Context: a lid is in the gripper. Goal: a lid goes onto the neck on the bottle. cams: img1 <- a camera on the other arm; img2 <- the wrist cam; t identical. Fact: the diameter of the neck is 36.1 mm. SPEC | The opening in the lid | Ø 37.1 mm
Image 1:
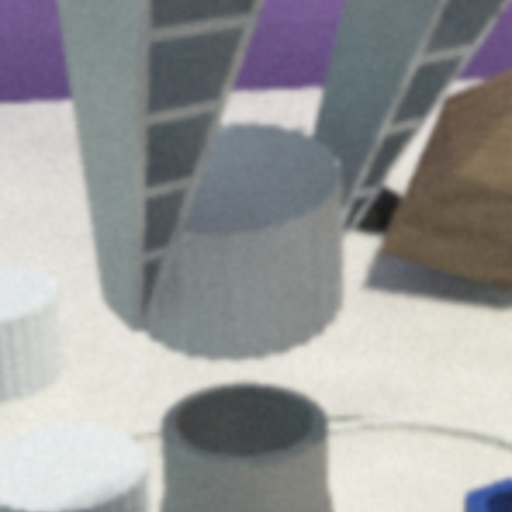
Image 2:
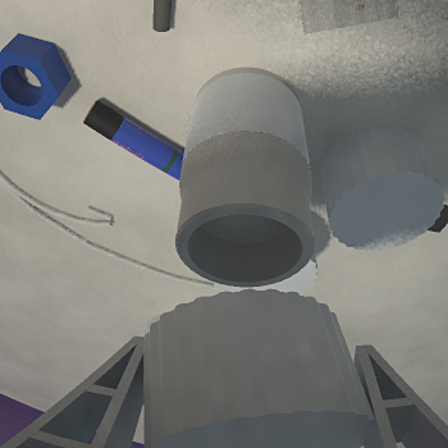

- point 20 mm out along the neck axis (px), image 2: (244, 315)
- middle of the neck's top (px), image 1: (244, 420)
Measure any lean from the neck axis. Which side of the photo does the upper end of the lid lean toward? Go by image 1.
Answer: The left.
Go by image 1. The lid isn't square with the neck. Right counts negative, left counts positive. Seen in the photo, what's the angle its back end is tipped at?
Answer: 2.5°
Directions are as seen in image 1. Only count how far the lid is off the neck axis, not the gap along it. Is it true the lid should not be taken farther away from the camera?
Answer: Yes
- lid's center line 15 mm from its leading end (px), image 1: (232, 234)
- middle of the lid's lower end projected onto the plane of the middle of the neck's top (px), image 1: (241, 418)
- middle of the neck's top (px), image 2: (244, 251)
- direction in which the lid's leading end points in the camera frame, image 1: [0.04, 0.74, 0.68]
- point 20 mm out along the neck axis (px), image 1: (242, 335)
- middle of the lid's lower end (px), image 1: (238, 299)
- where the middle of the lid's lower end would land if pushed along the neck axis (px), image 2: (244, 254)
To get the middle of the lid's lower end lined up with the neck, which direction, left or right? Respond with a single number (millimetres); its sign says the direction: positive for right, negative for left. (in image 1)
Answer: 0.7
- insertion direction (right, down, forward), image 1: [0.00, 0.83, 0.55]
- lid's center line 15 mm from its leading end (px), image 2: (253, 401)
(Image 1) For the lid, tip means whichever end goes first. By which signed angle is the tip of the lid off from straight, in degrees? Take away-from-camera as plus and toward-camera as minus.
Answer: +8.8°
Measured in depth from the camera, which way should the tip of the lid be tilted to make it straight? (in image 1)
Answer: Toward the camera
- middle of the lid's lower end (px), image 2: (243, 345)
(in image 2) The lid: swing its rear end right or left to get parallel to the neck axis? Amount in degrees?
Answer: 7.6° left
